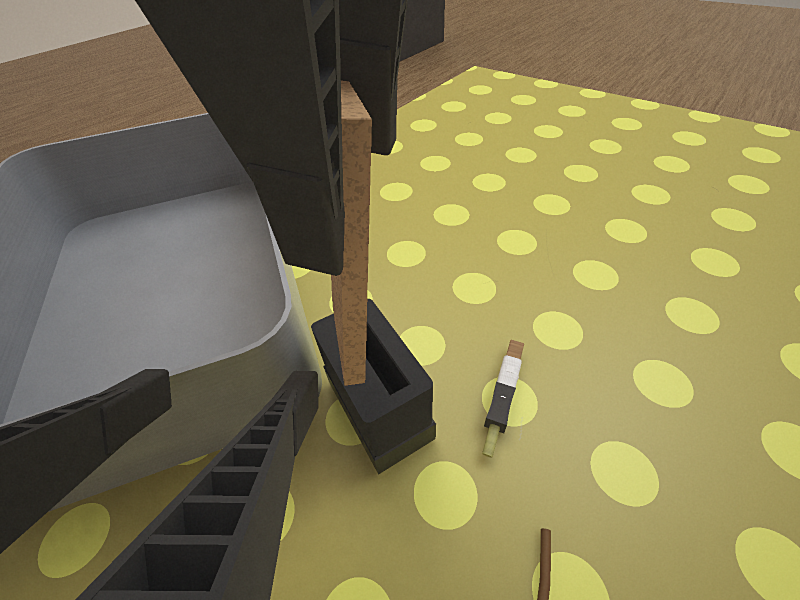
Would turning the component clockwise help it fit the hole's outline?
No.
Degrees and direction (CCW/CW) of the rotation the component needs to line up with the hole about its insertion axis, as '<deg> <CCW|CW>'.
18 CCW
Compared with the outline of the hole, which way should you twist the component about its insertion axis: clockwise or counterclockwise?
Twist it counterclockwise.
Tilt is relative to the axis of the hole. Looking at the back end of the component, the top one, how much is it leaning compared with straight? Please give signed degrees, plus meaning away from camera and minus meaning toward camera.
+7°
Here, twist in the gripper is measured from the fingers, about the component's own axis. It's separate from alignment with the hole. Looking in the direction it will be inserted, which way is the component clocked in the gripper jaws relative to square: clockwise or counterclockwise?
Counterclockwise
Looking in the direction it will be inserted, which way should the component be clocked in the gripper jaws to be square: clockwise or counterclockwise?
Clockwise
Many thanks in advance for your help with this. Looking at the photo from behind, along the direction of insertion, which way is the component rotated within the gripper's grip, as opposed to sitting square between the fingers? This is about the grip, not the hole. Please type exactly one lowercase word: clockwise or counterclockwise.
counterclockwise
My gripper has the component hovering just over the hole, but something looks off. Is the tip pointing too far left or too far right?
Too far left.
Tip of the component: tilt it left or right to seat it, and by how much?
Right by 9°
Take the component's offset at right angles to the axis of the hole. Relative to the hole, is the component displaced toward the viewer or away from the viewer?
Toward the viewer
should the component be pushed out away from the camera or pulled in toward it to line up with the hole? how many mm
pushed out away from the camera, 9 mm
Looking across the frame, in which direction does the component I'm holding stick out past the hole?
To the left.
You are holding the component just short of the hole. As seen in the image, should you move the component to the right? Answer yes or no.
Yes
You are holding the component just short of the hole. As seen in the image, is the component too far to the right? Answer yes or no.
No
